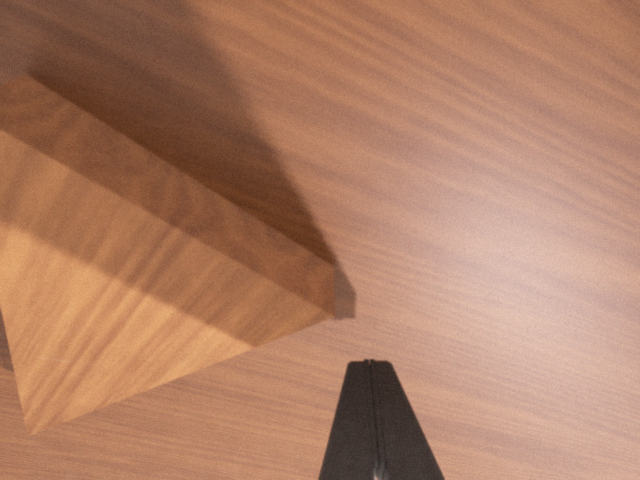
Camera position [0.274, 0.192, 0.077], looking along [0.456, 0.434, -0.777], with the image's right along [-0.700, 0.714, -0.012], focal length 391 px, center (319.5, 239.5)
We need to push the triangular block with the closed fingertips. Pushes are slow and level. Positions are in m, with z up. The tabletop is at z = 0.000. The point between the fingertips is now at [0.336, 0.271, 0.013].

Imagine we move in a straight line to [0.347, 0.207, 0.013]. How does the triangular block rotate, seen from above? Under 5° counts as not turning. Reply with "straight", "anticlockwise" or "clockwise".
anticlockwise

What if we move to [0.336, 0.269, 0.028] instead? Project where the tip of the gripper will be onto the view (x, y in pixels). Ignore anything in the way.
[367, 418]

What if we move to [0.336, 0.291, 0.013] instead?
[410, 395]

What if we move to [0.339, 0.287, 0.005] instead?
[390, 369]

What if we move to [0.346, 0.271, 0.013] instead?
[343, 382]

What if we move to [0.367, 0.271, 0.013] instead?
[295, 408]
